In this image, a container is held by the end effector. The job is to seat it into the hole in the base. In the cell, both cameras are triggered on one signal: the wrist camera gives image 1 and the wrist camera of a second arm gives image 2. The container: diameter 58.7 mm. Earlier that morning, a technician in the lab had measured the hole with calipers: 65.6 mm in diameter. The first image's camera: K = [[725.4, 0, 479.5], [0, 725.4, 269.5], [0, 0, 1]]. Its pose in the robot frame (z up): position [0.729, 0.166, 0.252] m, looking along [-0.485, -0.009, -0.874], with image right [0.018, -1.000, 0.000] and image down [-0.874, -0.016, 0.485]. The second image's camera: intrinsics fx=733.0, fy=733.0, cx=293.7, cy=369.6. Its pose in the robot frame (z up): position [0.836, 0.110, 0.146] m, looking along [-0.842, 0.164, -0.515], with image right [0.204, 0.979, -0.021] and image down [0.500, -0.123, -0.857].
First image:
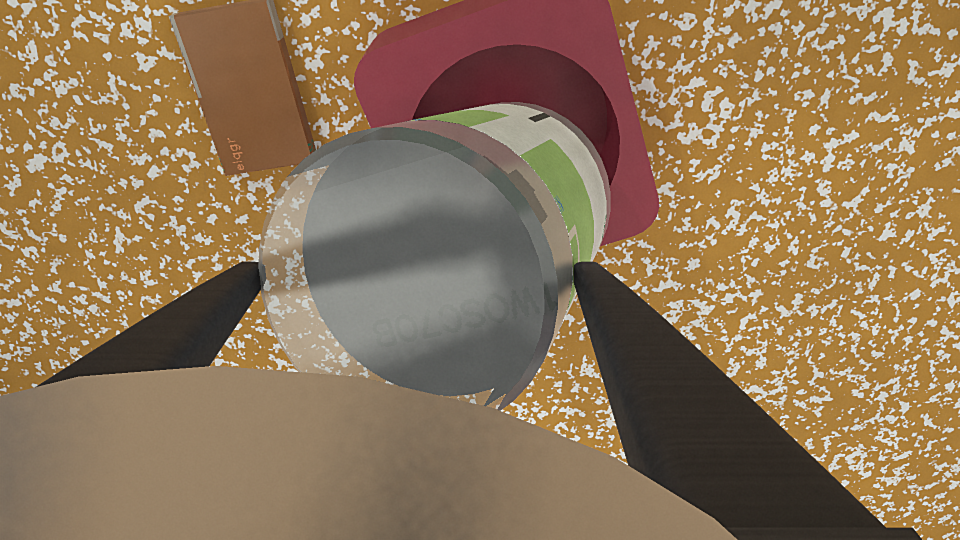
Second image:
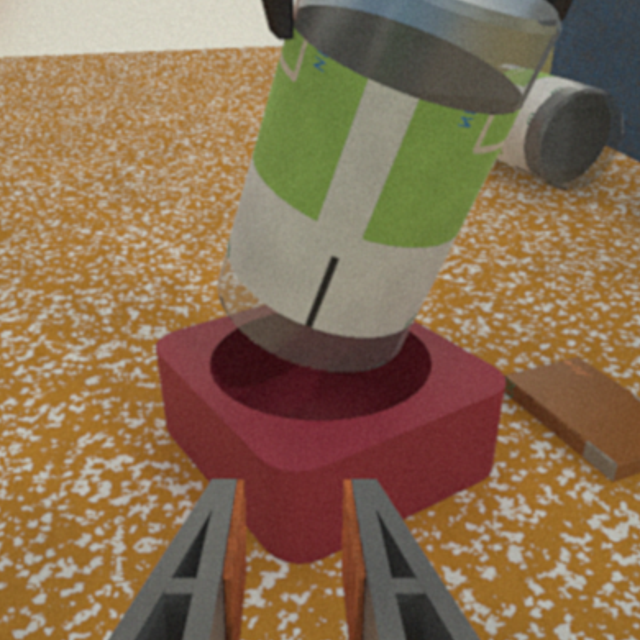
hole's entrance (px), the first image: [513, 152]
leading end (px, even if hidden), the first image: [514, 200]
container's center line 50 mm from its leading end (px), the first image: [468, 235]
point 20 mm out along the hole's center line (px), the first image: [516, 177]
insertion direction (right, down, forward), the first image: [0.00, -0.49, 0.87]
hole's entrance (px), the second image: [320, 357]
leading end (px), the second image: [310, 310]
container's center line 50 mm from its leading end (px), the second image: [368, 160]
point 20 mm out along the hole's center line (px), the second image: [319, 296]
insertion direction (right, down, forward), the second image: [0.02, 0.86, 0.51]
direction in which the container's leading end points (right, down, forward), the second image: [-0.29, 0.73, 0.62]
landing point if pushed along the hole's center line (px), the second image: [310, 339]
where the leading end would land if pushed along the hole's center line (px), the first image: [513, 187]
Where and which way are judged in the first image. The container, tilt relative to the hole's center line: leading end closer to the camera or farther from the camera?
farther
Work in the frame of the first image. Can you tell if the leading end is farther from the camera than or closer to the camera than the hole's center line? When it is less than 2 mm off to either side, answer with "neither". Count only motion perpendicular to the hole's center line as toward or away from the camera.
farther
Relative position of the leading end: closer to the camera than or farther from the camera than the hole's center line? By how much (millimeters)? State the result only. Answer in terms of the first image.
farther, 11.3 mm
